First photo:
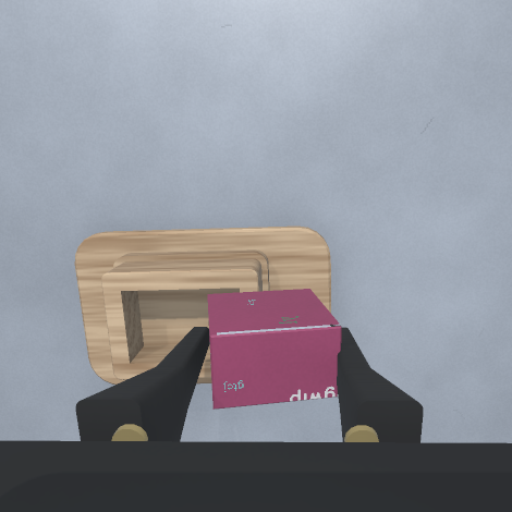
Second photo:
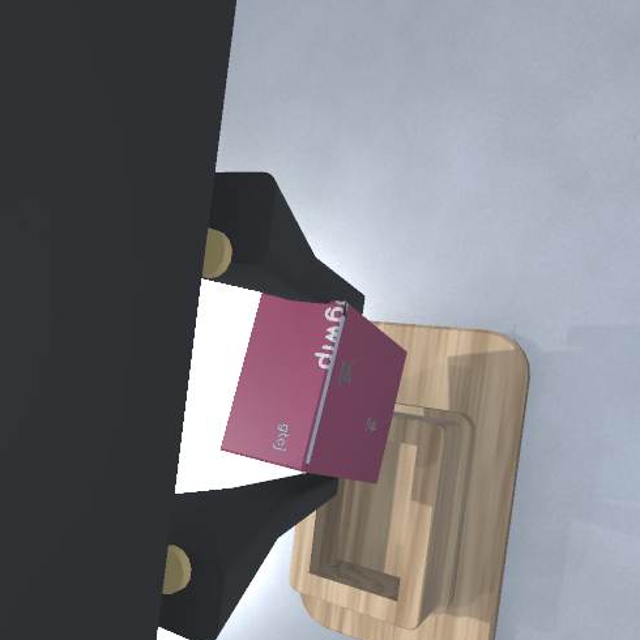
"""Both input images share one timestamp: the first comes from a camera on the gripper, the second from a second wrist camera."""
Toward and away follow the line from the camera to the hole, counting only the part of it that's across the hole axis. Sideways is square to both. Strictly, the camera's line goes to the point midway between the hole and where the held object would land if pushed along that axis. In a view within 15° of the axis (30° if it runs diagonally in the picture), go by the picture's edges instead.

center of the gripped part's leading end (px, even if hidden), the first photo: [260, 320]
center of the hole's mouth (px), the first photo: [183, 326]
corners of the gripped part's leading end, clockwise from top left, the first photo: [208, 295], [308, 289], [308, 343], [211, 350]
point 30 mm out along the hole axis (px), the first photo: [154, 369]
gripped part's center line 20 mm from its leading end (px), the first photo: [269, 345]
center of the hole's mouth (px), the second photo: [360, 512]
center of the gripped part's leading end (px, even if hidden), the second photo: [357, 410]
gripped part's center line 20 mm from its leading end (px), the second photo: [316, 392]
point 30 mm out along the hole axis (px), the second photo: [291, 541]
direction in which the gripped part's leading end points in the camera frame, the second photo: [0.42, 0.21, 0.89]
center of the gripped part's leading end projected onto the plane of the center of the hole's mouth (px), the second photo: [362, 410]
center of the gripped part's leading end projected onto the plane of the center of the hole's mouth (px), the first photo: [260, 316]
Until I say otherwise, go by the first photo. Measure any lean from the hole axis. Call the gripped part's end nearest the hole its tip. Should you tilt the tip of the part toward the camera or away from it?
toward
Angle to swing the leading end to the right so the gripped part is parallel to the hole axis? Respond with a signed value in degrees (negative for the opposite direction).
10.3
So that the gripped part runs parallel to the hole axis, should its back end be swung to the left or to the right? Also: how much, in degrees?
10.3 degrees left
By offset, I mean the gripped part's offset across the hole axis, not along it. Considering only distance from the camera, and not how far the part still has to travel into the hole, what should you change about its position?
Move it farther from the camera
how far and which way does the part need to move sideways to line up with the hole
21 mm left
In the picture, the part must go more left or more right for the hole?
More left
